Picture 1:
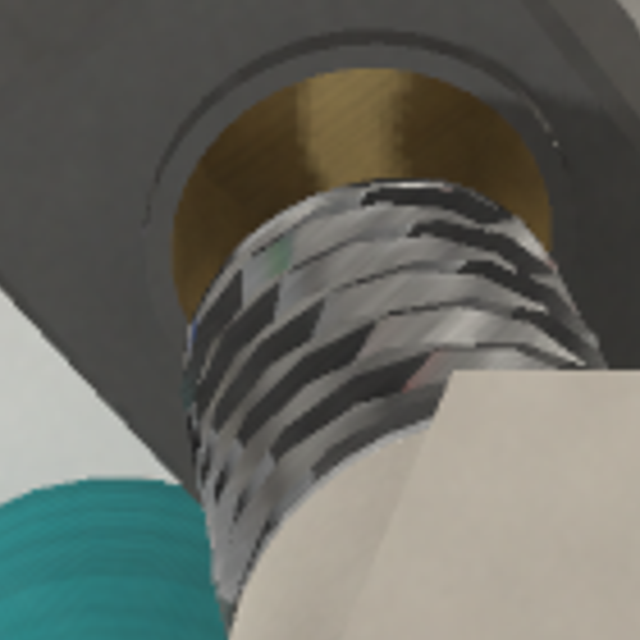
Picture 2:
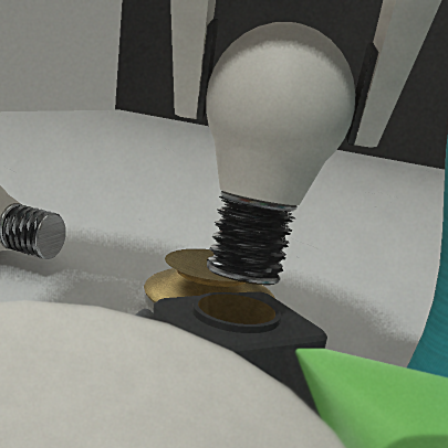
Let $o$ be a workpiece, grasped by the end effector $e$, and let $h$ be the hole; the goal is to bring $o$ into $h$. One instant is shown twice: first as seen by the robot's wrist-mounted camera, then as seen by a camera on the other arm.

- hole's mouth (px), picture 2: [236, 308]
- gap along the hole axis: 12.3 mm
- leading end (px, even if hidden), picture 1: [374, 343]
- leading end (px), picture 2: [242, 274]
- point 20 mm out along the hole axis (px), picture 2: [245, 252]
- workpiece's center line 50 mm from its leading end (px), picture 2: [276, 119]
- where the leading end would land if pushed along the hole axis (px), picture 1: [360, 246]
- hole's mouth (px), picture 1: [363, 243]

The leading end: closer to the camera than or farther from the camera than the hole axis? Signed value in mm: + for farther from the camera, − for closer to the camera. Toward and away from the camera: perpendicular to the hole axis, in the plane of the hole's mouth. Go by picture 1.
+0.2
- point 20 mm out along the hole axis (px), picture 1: [387, 409]
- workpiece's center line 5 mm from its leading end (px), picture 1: [390, 389]
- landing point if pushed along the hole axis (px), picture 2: [237, 308]

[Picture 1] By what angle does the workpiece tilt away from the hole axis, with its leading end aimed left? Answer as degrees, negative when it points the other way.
+6.5

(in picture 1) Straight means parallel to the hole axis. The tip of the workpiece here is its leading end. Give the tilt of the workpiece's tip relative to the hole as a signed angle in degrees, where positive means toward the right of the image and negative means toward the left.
-6.5°

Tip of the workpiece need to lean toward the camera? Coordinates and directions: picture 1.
No

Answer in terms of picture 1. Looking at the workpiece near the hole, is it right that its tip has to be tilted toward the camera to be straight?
No
